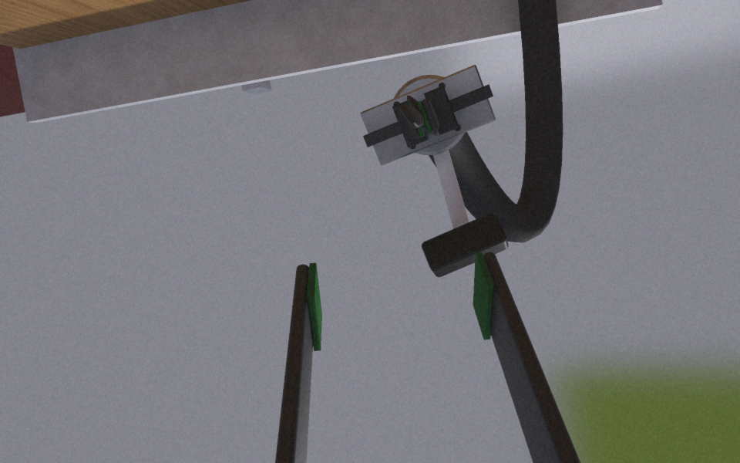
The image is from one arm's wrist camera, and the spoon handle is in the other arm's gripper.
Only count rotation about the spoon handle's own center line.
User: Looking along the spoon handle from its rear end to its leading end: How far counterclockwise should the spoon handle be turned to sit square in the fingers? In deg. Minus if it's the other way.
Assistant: 15

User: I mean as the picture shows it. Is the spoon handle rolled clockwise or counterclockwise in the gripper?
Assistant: counterclockwise

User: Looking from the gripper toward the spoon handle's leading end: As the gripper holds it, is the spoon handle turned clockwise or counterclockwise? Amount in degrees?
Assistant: clockwise, 15°

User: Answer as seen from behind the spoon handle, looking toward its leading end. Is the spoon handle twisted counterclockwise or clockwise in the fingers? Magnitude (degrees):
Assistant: clockwise, 15°
